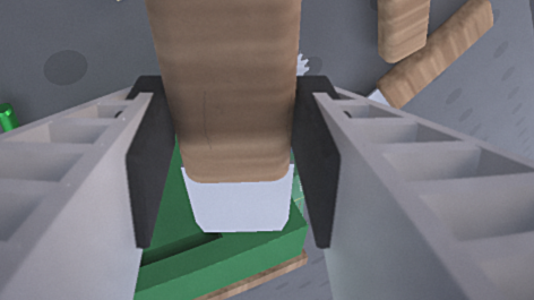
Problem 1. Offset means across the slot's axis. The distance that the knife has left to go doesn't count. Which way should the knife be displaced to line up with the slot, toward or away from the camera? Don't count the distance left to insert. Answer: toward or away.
away
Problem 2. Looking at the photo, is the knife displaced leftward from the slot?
No
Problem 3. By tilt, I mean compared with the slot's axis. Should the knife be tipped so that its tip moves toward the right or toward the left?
Its tip should move toward the left.
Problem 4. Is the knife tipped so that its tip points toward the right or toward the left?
Its tip points toward the right.
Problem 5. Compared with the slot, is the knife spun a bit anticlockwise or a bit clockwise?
clockwise
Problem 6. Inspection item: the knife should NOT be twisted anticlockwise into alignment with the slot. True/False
False
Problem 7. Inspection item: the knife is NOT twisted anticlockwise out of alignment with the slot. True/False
True
